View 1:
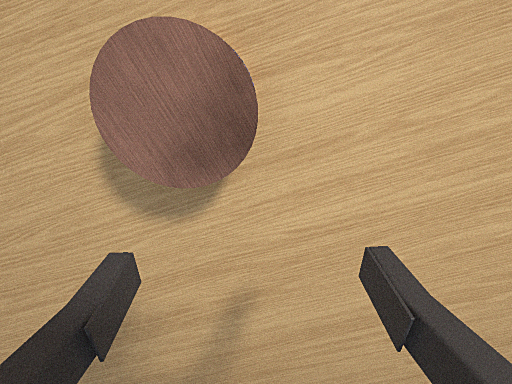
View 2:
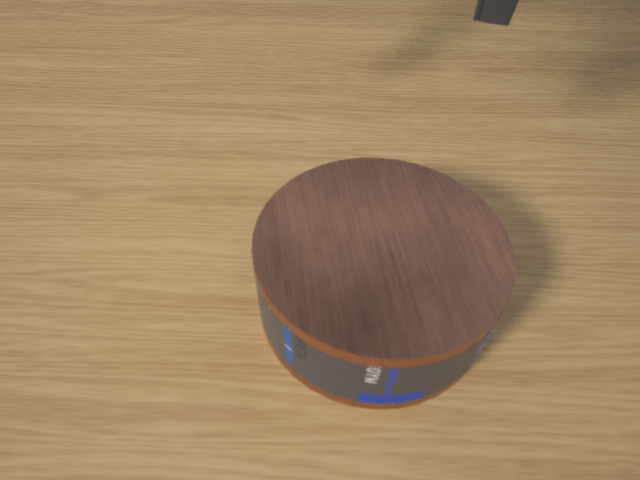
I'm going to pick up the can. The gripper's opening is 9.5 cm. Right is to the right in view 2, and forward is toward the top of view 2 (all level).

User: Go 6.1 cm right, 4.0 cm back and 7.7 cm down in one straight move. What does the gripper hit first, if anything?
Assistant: The can
